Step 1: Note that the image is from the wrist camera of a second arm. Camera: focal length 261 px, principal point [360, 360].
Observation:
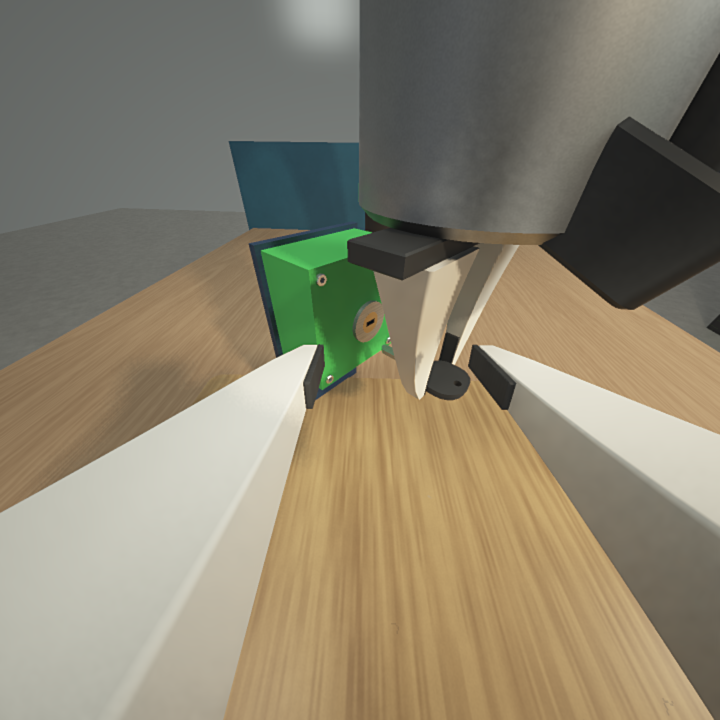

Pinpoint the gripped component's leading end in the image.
[382, 346]
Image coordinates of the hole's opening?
[370, 322]
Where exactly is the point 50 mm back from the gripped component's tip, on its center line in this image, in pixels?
[461, 388]
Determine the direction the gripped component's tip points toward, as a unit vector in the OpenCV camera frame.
[-0.73, -0.44, 0.53]
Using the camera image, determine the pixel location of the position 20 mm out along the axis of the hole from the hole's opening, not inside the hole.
[398, 335]
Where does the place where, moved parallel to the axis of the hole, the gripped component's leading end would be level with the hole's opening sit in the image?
[369, 339]
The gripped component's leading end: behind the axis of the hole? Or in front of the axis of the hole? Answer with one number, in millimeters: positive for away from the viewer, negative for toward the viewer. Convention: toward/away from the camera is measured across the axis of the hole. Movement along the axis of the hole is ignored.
7.2
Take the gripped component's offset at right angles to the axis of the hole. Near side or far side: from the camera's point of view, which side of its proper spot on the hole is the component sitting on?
Far side
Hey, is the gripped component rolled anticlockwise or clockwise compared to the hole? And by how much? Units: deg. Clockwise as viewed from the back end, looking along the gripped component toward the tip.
Unclear from this view: probably between 29 degrees clockwise and 6 degrees anticlockwise. A closer look or another angle would help.
